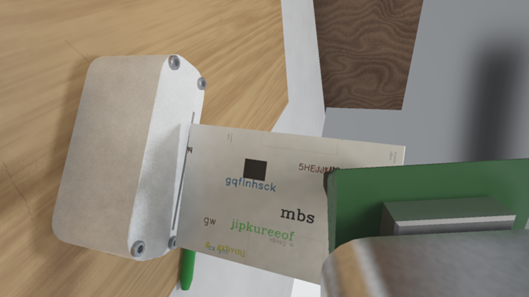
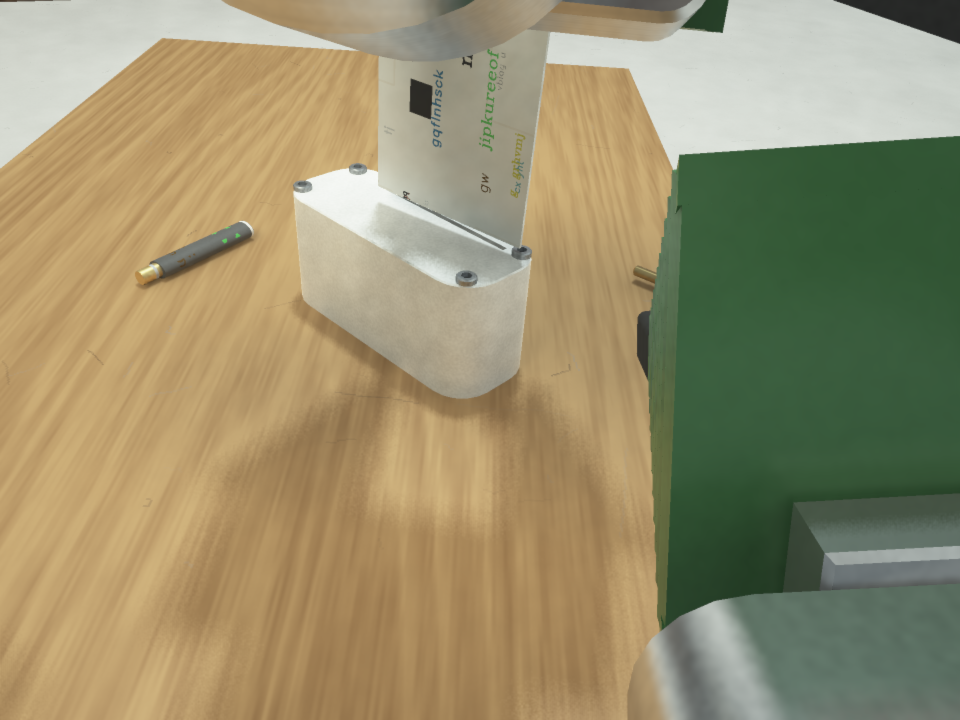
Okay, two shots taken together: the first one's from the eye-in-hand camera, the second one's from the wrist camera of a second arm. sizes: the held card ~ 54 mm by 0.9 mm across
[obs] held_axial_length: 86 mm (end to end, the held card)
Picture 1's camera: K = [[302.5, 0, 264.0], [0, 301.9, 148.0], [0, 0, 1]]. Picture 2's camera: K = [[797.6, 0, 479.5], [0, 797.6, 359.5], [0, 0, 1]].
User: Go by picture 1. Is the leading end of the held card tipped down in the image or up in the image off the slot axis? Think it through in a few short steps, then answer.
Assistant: Leading end at (183, 184)
50 mm back along its center line: (293, 205)
If it were straight, that would be at (294, 199)
The difference has a component of 5.2 px down in the image
At about 2.64 px/mm, that's 5.2 / 2.64 = 2.0 mm
Its rear end leans asin(2.0 / 50) = 2° that way, so its leading end points up in the image
So: up

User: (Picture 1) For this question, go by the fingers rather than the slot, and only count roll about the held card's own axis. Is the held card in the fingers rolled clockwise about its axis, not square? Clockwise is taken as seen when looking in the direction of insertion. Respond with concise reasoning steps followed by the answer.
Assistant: Across its leading end, its midline runs from (175, 242) to (190, 126)
Square in the fingers, that would run from (191, 230) to (173, 129)
So it's rolled about 27° clockwise
So: yes

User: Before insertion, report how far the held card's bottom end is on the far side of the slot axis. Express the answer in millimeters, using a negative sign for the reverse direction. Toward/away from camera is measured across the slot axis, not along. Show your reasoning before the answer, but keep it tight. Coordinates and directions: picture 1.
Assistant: Picture 1: leading end at (183, 184), slot at (183, 169)
Picture 2: leading end at (446, 216), slot at (440, 215)
Let g be the gap along the axis, d the offset away from picture 1's camera, and s the offset downward in picture 1
s ≈ 6.7 mm
In picture 1 it looks 0.7 mm out along the axis: 0.83 g + 0.55 d - 0.02 s = 0.7
In picture 2 it looks 1.7 mm across the axis (right is positive): 0.7 d + 0.72 s = 1.7
Solving: g = 4.0 mm, d = -4.5 mm
So: -4.5

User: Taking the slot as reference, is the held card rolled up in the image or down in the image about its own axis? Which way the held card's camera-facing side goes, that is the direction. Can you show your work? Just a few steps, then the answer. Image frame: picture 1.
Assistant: Across its leading end, its midline runs from (175, 242) to (190, 126)
Matched to the slot, that would run from (170, 243) to (195, 127)
So it's rolled about 8° down in the image
So: down

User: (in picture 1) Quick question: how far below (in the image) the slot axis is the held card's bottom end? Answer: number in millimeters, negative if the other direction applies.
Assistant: 6.7
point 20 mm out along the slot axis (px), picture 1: (222, 173)
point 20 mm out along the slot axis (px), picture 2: (442, 154)
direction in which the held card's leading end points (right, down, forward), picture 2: [-0.09, 0.78, 0.62]
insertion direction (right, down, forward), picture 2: [-0.06, 0.80, 0.60]
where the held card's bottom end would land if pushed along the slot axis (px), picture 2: (445, 227)
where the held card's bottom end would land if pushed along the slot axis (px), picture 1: (175, 183)

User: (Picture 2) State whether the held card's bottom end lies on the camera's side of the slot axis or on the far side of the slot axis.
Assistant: camera's side

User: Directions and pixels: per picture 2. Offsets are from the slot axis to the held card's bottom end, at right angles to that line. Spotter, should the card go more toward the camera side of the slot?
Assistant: No
